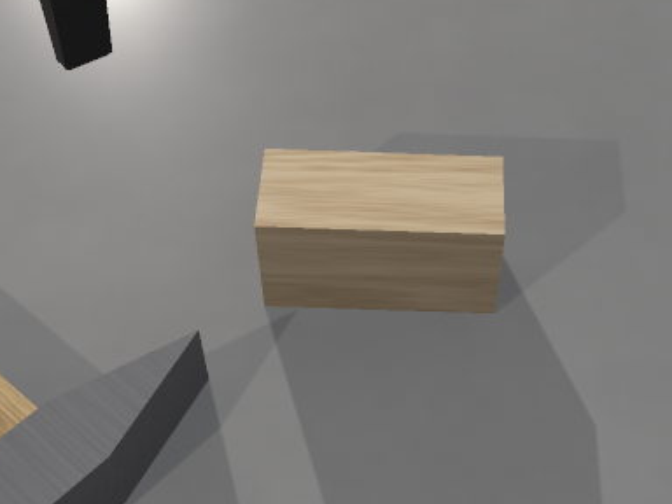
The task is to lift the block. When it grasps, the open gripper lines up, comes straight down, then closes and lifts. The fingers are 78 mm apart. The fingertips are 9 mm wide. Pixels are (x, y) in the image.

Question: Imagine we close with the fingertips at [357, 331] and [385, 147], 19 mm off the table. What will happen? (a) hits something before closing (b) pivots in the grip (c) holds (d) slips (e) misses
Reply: c
